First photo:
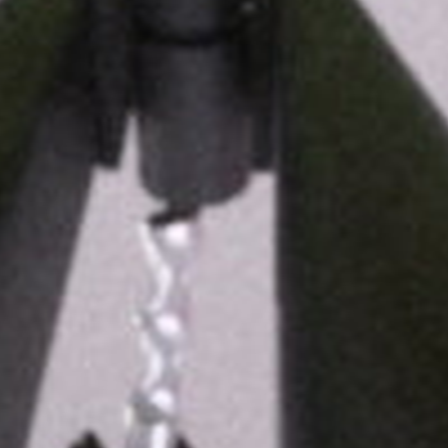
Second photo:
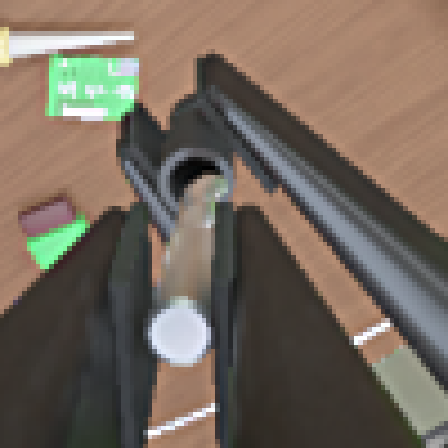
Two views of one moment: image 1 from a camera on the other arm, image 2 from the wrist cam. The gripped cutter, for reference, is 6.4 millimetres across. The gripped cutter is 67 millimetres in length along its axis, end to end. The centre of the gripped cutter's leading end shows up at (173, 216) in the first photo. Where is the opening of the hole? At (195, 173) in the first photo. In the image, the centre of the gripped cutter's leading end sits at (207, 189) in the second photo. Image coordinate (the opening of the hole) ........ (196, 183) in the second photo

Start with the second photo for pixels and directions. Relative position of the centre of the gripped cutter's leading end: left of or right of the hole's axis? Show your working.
Leading end at (207, 189), hole at (196, 183)
Gap along the axis ≈ 5.6 mm
Pushed straight in, it lands at (208, 174)
Its miss has a component of 11.9 px right
Scale that way ≈ 6.72 px/mm
Offset = 11.9 / 6.72 = 1.8 mm
Answer: Right

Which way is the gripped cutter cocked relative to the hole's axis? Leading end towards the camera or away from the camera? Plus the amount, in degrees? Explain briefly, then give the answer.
If it were straight, the gripped cutter would be seen about 24° from end-on
It's seen about 11° from end-on
Its back end leans 24 - 11 = 13° towards the camera, so its leading end points away from the camera
Answer: Away, 13 deg

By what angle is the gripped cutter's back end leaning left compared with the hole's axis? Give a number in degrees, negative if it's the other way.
2

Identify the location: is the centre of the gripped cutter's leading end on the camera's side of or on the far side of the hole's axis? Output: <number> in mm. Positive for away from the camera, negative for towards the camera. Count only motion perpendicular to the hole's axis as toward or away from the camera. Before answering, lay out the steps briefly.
The second photo: leading end at (207, 189), hole at (196, 183)
The first photo: leading end at (173, 216), hole at (195, 173)
Let g be the gap along the axis, d the offset away from the second photo's camera, and s the offset to the right in the second photo
s ≈ 1.8 mm
In the second photo it looks 0.7 mm out along the axis: 0.4 g + 0.92 d - 0.01 s = 0.7
In the first photo it looks 4.3 mm out along the axis: 0.8 g + 0.48 d + 0.36 s = 4.3
Solving: g = 5.5 mm, d = -1.6 mm
Answer: -1.6
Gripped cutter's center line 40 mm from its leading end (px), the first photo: (153, 415)
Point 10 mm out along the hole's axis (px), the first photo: (198, 250)
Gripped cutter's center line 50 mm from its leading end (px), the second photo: (189, 283)
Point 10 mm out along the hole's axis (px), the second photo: (193, 211)
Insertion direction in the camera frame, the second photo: [0.02, -0.36, 0.93]
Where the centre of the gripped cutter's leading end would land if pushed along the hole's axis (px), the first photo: (171, 173)

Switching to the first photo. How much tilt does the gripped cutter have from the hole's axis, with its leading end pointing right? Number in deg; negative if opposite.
6
